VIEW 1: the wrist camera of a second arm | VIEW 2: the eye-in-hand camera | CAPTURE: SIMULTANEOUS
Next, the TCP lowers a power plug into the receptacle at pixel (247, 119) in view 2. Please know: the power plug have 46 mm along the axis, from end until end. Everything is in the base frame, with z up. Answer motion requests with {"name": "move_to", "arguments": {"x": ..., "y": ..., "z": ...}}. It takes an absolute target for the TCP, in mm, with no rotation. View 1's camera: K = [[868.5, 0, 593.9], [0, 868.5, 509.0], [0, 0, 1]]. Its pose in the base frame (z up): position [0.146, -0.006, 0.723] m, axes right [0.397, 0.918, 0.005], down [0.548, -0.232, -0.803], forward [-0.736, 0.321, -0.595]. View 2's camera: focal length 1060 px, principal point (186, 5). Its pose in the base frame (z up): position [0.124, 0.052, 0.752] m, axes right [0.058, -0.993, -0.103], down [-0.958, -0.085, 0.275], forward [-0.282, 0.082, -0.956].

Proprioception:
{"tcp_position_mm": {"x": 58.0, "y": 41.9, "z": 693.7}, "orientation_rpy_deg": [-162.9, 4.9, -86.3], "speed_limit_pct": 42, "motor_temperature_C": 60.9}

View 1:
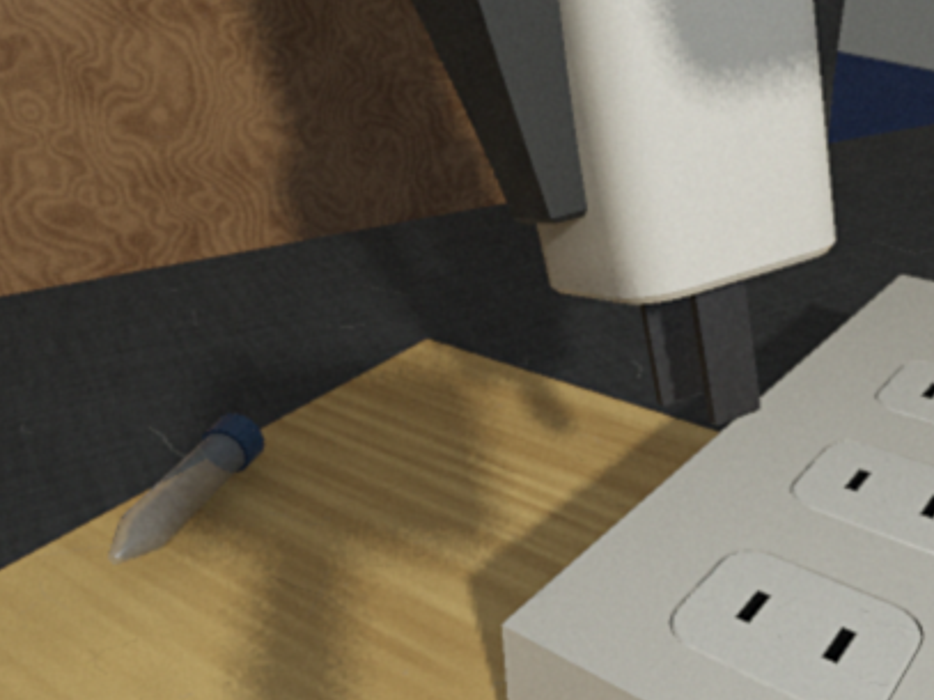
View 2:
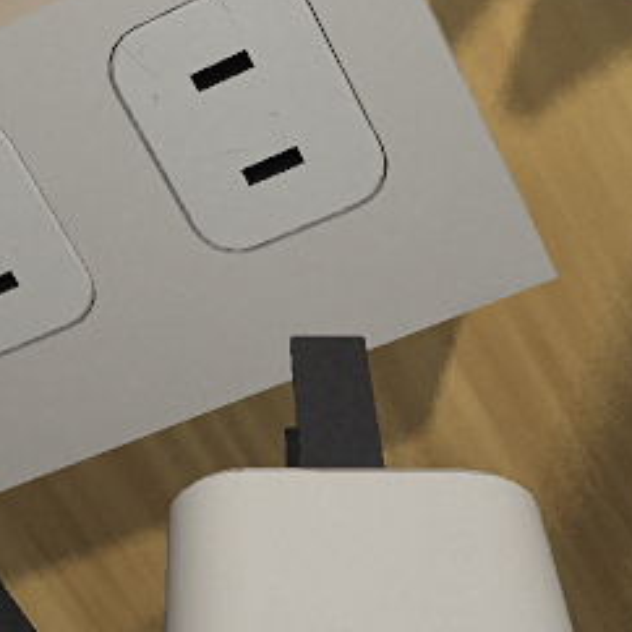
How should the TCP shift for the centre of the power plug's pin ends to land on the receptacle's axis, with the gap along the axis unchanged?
{"name": "move_to", "arguments": {"x": 71.1, "y": 50.9, "z": 693.7}}

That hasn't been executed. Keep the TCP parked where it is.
{"name": "move_to", "arguments": {"x": 58.0, "y": 41.9, "z": 693.7}}
